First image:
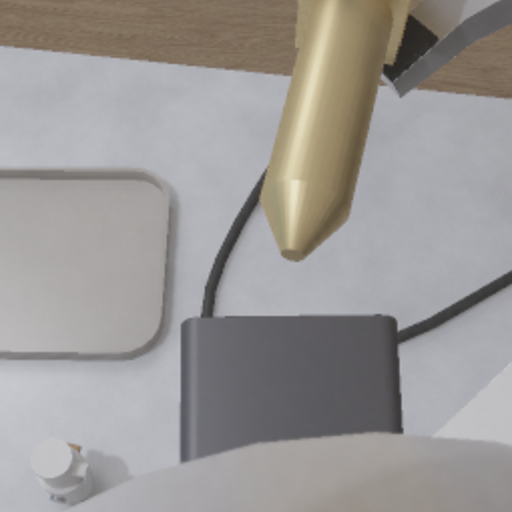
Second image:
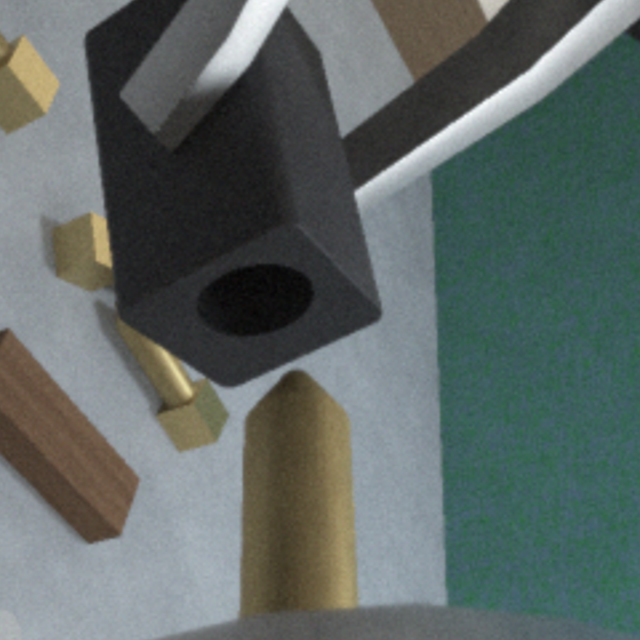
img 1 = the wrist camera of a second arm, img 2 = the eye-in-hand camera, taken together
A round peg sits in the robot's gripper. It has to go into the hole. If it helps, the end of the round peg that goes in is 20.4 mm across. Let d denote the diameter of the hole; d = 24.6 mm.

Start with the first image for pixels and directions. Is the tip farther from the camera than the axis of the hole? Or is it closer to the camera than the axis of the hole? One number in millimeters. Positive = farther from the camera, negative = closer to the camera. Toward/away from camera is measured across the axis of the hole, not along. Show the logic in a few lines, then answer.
The first image: tip at (292,255), hole at (305,344)
The second image: tip at (296,378), hole at (255,302)
Let g be the gap along the axis, d the offset away from the first image's camera, and s the offset to the right in the first image
s ≈ -2.3 mm
In the first image it looks 19.6 mm out along the axis: 0.95 g - 0.31 d = 19.6
In the second image it looks 5.3 mm across the axis (right is positive): -0.93 d - 0.37 s = 5.3
Solving: g = 19.1 mm, d = -4.8 mm
So: -4.8
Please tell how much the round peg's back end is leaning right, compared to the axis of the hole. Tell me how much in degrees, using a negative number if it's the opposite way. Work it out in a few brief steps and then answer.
Tip at (292,255)
50 mm back along its center line: (338,69)
If it were straight, that would be at (287,58)
The difference has a component of 50.4 px right
At about 4.27 px/mm, that's 50.4 / 4.27 = 11.8 mm
Its back end leans asin(11.8 / 50) = 14° that way, so its tip points left
So: 14
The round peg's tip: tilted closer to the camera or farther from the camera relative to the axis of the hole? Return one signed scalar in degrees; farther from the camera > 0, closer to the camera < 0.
-4
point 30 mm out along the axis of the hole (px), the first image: (301,219)
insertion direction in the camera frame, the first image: [0.00, 0.98, -0.22]
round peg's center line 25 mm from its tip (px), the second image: (297,481)
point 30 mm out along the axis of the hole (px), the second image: (279,430)
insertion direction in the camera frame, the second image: [-0.16, -0.92, 0.36]
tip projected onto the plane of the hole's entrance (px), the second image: (280,298)
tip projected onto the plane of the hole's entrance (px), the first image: (294,337)
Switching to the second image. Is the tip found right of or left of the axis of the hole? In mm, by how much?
5.3 mm right
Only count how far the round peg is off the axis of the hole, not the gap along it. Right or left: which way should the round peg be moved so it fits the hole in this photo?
left
